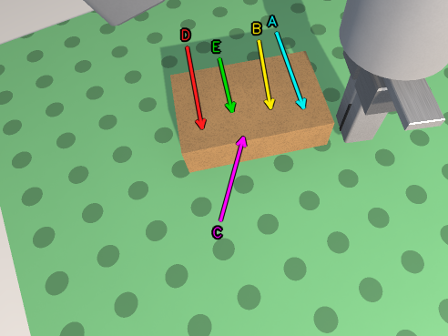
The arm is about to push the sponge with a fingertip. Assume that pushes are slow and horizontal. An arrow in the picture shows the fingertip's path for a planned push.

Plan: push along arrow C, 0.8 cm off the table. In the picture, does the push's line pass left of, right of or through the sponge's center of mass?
Through it

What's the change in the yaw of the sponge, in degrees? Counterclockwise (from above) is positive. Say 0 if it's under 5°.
0
